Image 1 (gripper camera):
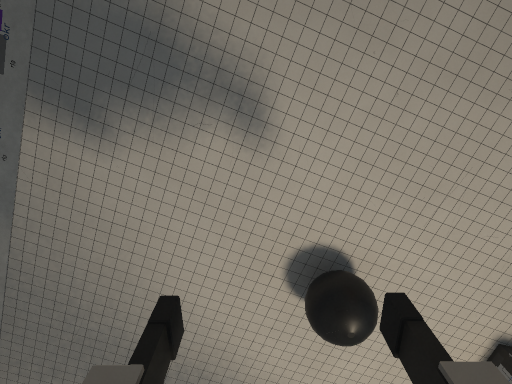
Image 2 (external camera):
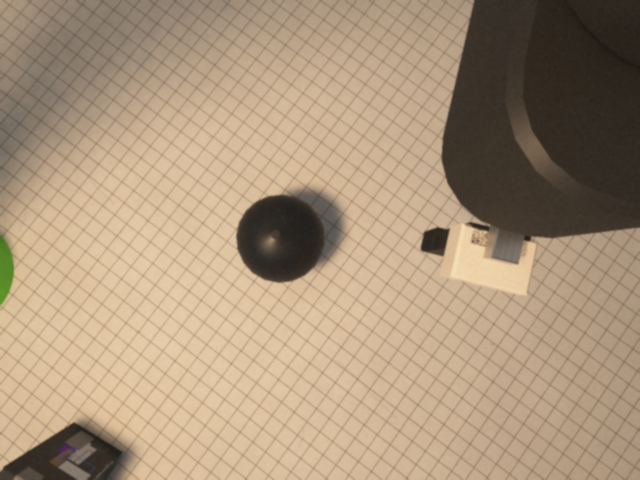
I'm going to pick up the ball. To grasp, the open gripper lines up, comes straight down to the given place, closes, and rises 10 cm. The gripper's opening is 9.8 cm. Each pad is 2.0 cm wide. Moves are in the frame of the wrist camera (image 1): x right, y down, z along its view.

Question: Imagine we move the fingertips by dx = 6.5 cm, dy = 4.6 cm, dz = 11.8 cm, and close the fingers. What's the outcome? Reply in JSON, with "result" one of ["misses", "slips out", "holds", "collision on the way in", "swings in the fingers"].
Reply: {"result": "holds"}
